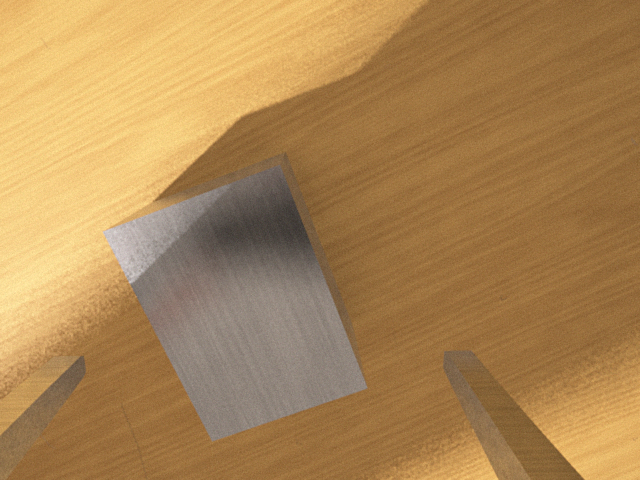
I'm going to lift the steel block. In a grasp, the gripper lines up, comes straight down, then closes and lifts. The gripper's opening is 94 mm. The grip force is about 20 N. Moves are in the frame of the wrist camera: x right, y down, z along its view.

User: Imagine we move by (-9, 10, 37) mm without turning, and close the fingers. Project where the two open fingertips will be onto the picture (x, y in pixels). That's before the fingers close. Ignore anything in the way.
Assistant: (115, 364) and (389, 360)

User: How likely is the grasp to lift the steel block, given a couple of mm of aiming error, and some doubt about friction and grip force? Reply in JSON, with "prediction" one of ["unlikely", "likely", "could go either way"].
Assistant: {"prediction": "could go either way"}
